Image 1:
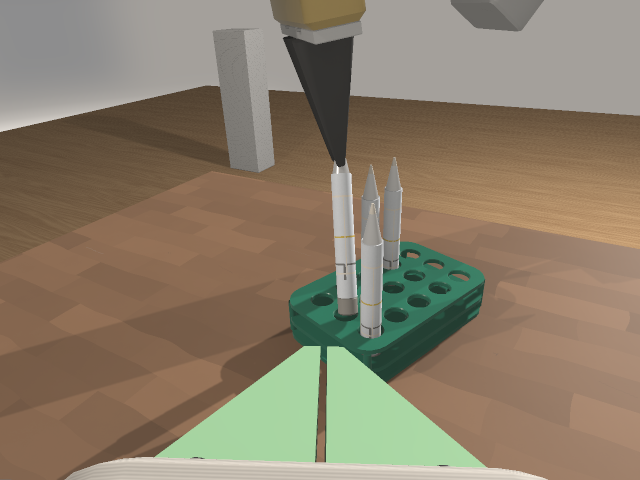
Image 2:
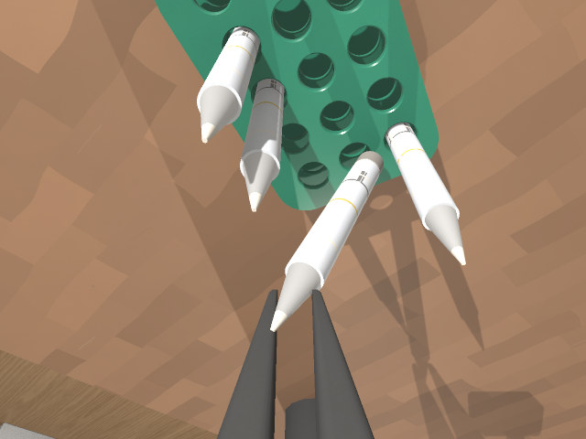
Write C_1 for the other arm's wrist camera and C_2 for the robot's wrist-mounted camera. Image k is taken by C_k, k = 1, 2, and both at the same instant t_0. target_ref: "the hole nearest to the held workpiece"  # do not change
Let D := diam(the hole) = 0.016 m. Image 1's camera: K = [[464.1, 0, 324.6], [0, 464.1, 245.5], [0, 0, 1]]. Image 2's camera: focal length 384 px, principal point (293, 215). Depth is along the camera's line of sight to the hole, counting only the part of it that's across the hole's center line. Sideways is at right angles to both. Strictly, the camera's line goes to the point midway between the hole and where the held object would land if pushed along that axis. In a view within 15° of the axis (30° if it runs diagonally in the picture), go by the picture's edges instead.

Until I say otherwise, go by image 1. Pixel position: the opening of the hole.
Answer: (345, 313)

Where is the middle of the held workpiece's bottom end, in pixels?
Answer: (348, 313)

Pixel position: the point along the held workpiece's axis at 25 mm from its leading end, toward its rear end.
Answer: (346, 275)

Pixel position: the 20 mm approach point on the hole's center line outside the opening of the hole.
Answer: (345, 288)

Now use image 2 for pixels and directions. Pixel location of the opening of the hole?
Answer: (355, 157)

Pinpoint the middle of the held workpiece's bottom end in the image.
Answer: (371, 162)

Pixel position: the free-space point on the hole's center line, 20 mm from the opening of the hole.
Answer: (361, 178)

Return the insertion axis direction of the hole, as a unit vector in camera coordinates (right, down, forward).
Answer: [0.00, -0.61, 0.80]

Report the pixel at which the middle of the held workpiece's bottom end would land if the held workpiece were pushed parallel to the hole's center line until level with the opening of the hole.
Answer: (369, 157)

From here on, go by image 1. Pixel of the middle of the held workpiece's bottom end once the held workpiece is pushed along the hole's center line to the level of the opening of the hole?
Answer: (348, 319)

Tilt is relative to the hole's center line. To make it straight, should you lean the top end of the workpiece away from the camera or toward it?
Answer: toward

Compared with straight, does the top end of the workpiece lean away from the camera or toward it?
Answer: away

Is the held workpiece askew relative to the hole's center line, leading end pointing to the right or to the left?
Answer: Right

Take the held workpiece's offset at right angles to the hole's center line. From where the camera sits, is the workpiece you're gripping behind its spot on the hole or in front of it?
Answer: In front

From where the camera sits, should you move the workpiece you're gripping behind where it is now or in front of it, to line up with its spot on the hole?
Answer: Behind

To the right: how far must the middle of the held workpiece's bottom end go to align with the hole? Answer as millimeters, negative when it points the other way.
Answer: -2

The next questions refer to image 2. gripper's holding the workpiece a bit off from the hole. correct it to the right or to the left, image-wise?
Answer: to the left

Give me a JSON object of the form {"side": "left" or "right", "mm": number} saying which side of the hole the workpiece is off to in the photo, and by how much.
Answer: {"side": "right", "mm": 6}
